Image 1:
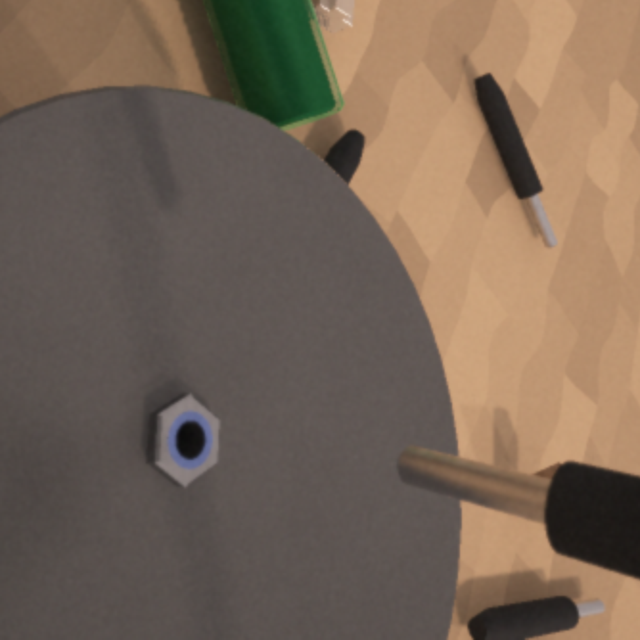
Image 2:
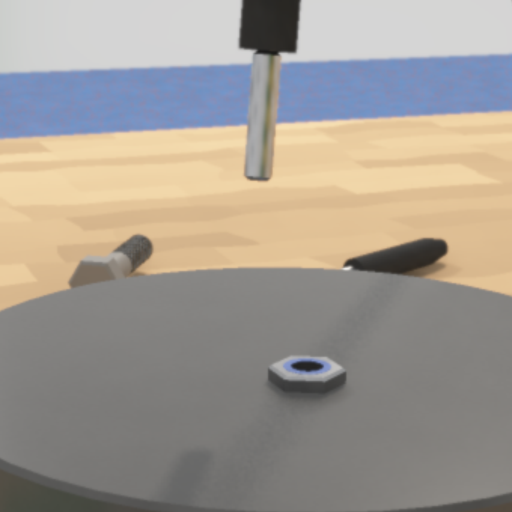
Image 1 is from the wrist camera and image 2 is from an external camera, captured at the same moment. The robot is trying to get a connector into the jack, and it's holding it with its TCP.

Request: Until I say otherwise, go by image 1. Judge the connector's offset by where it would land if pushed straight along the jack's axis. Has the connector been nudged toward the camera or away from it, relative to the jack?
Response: Away from it
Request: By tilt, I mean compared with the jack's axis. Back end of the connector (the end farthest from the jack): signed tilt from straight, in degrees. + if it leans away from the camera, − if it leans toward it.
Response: 3°
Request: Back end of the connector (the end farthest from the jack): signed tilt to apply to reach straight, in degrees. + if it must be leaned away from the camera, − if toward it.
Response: -3°
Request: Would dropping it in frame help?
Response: No
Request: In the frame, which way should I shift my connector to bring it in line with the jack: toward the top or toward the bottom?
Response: top
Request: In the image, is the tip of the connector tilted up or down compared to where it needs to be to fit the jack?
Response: up
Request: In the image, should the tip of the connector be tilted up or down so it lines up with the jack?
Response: down
